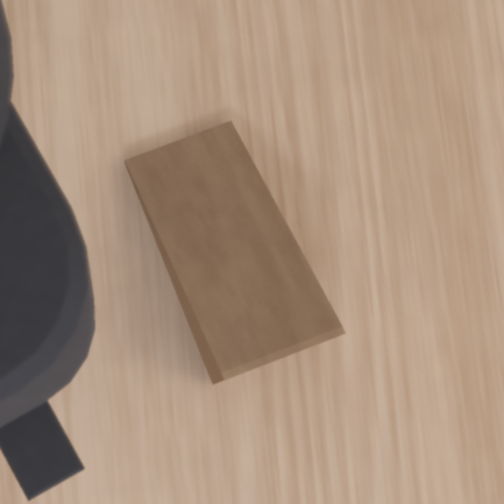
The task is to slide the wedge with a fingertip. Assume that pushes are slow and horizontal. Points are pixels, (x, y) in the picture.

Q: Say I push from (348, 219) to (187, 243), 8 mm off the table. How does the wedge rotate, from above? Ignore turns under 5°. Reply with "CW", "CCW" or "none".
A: CCW

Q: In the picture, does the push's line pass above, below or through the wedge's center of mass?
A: Above it

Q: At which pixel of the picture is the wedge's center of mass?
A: (237, 275)

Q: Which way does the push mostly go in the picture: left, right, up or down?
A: left
